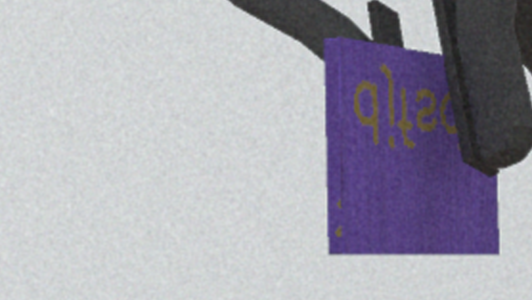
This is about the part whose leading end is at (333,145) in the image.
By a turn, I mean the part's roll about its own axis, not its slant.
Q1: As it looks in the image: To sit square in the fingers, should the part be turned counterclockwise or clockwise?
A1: counterclockwise
